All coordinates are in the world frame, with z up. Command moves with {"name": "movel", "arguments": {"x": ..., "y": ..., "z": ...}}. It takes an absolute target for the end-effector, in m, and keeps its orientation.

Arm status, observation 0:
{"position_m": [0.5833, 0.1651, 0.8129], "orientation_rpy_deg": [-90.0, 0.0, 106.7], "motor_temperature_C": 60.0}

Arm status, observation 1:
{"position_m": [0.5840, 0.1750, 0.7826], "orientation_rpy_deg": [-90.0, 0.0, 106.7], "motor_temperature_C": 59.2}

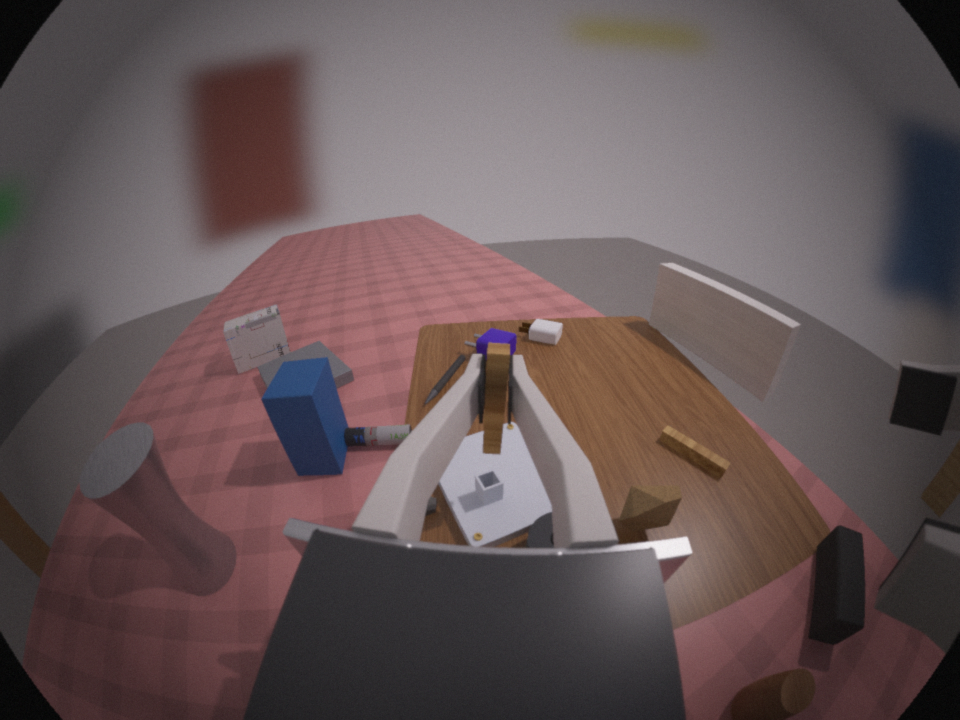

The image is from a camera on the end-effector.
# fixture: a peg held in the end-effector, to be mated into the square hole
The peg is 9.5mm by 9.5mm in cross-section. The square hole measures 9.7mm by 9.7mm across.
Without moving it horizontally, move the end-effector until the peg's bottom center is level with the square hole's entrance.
{"name": "movel", "arguments": {"x": 0.5840, "y": 0.1750, "z": 0.7587}}
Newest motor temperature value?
59.2 C
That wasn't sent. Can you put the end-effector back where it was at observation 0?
{"name": "movel", "arguments": {"x": 0.5833, "y": 0.1651, "z": 0.8129}}
